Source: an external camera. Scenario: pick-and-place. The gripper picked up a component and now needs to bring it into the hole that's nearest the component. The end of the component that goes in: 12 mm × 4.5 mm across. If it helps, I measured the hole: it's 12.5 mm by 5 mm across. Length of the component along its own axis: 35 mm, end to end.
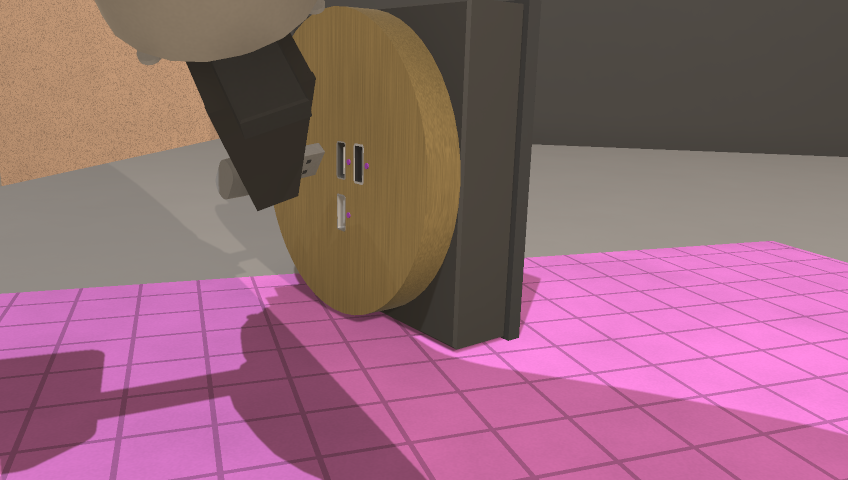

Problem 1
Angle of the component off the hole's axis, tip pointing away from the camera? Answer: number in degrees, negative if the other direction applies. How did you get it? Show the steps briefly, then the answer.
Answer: If it were straight, the component would be seen about 61° from end-on
It's seen about 58° from end-on
Its back end leans 61 - 58 = 3° towards the camera, so its tip points away from the camera
So: 3

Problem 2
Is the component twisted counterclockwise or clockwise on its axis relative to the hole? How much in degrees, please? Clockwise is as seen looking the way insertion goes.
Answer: clockwise, 41 deg

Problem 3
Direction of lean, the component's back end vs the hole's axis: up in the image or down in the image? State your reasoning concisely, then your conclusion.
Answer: Tip at (317, 158)
30 mm back along its center line: (239, 176)
If it were straight, that would be at (234, 163)
The difference has a component of 13.0 px down in the image
At about 3.16 px/mm, that's 13.0 / 3.16 = 4.1 mm
Its back end leans asin(4.1 / 30) = 8° that way, so its tip points up in the image
So: down

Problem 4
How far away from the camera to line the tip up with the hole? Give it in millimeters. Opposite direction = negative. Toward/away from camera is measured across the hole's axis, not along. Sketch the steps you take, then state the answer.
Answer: Tip at (317, 158), hole at (341, 160)
Gap along the axis ≈ 9.8 mm
Pushed straight in, it lands at (341, 157)
Its miss has a component of 0.8 px towards the camera
Scale that way ≈ 1.46 px/mm
Offset = 0.8 / 1.46 = 0.5 mm
So: 0.5

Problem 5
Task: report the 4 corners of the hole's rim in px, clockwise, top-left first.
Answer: (337, 142), (344, 143), (344, 178), (337, 176)

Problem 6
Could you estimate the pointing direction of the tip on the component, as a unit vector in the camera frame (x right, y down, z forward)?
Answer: [0.73, -0.26, 0.63]

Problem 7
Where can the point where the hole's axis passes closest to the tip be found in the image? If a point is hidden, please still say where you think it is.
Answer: (316, 161)
